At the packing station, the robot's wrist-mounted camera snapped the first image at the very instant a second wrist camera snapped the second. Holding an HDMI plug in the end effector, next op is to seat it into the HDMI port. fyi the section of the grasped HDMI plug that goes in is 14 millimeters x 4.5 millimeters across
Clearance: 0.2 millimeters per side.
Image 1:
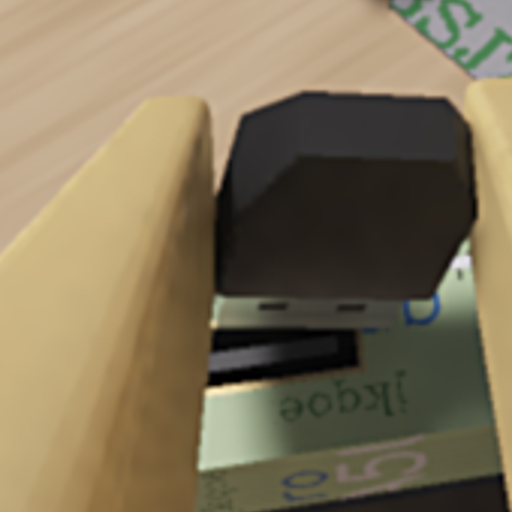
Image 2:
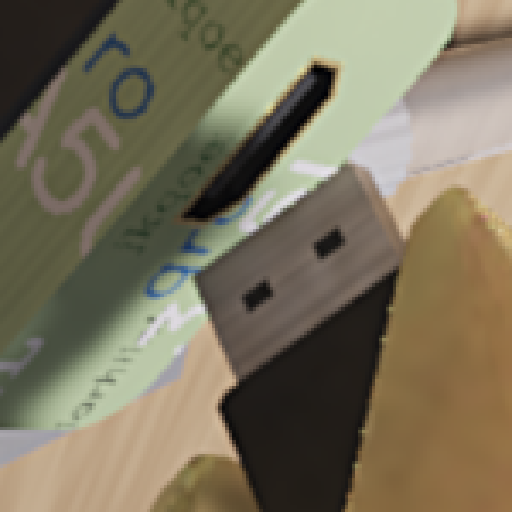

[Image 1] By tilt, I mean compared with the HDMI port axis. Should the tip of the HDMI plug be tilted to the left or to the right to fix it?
The tip should be tilted to the right.
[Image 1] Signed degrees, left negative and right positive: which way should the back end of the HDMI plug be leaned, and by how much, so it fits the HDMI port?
-11°
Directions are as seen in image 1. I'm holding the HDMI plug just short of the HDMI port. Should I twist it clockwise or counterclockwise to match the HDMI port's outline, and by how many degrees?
Counterclockwise, 5 degrees.
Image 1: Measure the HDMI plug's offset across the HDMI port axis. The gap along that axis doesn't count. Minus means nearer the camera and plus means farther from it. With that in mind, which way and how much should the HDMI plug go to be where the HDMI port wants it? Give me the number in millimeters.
-1.8 mm
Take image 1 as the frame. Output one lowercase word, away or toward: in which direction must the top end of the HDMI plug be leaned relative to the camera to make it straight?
away
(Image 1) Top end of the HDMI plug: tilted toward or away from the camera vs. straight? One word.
toward
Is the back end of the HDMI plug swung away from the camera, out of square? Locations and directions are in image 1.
No
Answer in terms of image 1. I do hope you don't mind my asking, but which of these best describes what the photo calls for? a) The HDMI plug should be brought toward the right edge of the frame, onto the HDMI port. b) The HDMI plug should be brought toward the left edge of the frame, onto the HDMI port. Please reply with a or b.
b
